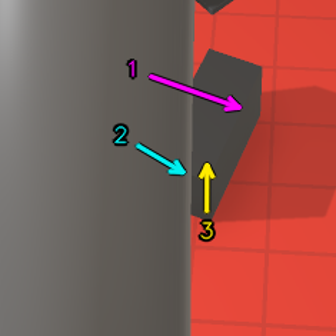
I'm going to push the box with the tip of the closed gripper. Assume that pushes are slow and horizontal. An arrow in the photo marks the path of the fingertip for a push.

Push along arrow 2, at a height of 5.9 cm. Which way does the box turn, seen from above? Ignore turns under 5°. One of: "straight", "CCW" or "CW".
CCW
